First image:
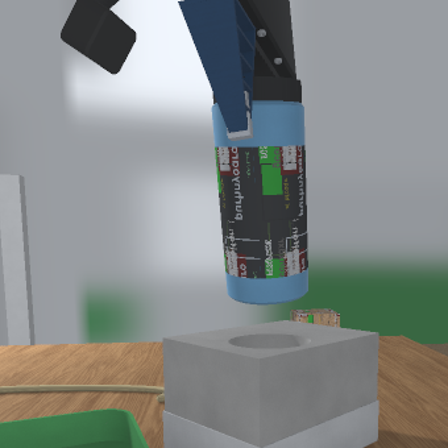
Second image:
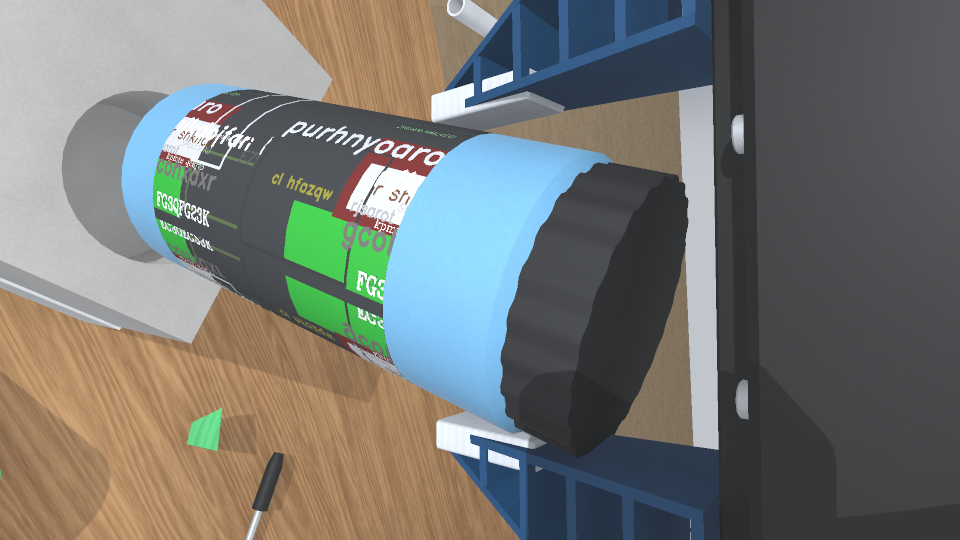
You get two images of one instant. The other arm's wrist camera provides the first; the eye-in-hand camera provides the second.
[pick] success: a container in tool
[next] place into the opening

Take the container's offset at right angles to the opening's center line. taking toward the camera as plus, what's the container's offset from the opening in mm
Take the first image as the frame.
+0.9 mm
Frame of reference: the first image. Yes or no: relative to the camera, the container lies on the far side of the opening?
No
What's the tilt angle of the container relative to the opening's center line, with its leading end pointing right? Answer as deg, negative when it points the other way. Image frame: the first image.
3
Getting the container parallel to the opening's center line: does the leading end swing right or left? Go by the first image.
Left
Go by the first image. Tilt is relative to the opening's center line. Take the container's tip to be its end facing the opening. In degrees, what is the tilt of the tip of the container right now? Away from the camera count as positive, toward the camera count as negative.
+13°
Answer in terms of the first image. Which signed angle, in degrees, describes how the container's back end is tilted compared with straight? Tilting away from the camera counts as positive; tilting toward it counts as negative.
-13°
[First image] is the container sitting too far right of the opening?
no
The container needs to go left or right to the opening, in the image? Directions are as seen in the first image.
Right
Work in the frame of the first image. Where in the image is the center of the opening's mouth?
(269, 340)
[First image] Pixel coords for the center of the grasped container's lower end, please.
(268, 292)
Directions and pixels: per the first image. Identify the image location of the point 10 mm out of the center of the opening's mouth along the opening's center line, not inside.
(269, 326)
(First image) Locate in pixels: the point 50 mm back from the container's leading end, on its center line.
(264, 218)
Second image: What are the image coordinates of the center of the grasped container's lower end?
(218, 179)
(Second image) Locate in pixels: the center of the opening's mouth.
(162, 179)
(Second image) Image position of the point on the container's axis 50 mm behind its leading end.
(332, 217)
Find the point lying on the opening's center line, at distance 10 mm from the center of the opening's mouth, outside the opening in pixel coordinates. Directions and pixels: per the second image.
(178, 178)
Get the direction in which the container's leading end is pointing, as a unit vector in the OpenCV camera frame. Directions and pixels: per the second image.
[-0.82, -0.28, 0.51]
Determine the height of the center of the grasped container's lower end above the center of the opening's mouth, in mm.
33.4 mm
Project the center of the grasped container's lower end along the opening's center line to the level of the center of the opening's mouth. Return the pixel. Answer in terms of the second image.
(160, 182)
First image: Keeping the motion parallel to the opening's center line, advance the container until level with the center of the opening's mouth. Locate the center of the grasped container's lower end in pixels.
(268, 340)
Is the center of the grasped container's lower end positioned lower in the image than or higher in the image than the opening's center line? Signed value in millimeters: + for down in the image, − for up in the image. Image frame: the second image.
1.0
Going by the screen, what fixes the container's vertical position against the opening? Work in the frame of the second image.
Bring it higher
